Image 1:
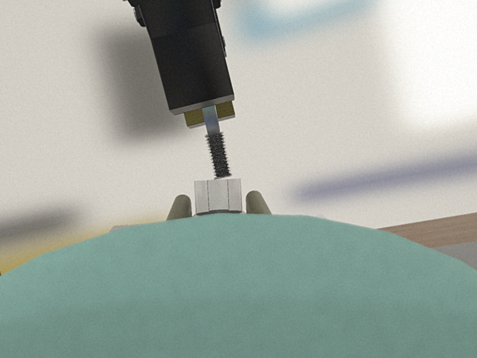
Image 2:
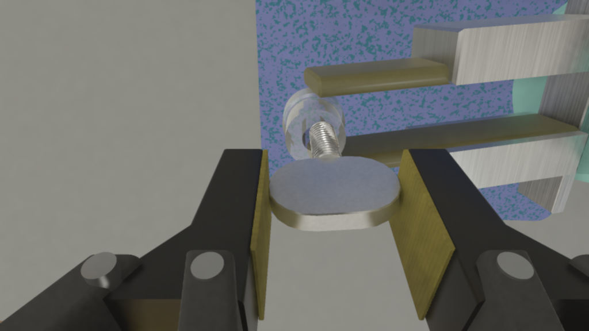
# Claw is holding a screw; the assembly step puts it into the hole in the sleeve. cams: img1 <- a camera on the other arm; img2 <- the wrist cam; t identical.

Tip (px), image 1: (223, 177)
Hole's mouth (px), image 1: (217, 179)
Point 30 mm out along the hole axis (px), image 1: (213, 104)
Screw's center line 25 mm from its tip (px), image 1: (210, 115)
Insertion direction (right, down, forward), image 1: [0.05, 1.00, 0.01]
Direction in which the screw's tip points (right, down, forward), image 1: [0.21, 0.98, 0.05]
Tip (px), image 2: (321, 132)
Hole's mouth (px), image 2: (315, 139)
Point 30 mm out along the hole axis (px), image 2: (321, 186)
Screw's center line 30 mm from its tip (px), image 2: (334, 195)
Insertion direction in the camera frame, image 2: [0.01, -0.44, 0.90]
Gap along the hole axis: 1 mm
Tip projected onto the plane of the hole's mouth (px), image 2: (321, 131)
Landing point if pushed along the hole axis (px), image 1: (223, 179)
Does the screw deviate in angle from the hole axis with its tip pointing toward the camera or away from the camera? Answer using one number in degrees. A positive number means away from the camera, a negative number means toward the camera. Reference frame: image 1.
2.1
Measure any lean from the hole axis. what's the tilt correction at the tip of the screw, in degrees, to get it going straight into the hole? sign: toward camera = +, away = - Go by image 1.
+2.1°
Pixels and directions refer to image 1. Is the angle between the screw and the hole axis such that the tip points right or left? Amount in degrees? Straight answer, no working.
Right, 9.0°
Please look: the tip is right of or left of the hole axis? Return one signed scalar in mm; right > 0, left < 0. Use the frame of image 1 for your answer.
2
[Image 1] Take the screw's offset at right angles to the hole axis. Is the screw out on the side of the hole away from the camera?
No
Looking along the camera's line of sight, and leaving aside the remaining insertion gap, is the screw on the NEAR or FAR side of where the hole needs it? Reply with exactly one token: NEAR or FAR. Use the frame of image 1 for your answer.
NEAR
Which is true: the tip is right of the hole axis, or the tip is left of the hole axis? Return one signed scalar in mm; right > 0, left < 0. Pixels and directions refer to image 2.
2
